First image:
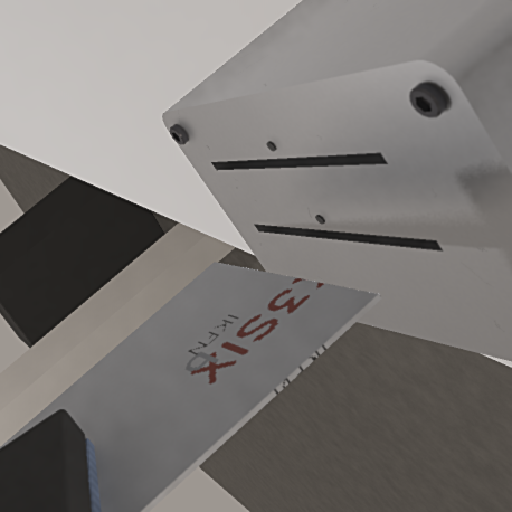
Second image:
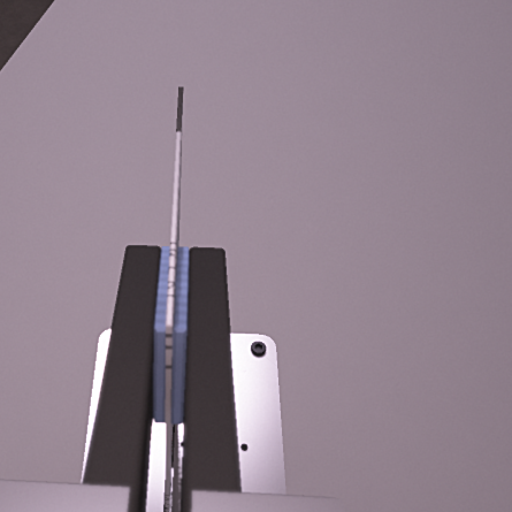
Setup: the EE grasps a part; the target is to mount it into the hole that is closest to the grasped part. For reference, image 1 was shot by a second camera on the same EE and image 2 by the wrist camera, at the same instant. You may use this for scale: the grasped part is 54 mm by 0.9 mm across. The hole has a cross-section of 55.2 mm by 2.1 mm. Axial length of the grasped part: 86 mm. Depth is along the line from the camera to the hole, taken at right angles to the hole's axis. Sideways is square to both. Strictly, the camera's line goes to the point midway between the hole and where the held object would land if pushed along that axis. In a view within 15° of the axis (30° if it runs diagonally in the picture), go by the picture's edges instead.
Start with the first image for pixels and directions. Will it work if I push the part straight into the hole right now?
Yes. It's lined up and straight, so guide it straight in.
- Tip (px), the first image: (284, 276)
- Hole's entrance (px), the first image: (332, 235)
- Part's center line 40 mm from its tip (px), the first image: (118, 423)
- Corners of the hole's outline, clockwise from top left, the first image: (254, 224), (435, 240), (442, 251), (259, 231)
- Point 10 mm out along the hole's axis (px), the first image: (293, 269)
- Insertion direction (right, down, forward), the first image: [0.76, -0.62, 0.17]
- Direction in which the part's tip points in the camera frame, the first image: [0.76, -0.63, 0.17]
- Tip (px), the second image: (171, 424)
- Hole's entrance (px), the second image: (170, 443)
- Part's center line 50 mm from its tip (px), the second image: (173, 315)
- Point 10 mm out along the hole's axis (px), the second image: (170, 427)
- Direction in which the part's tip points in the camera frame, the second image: [0.02, 0.62, 0.78]
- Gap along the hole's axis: 12 mm
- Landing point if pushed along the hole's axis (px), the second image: (170, 443)
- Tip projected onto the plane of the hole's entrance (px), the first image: (331, 234)
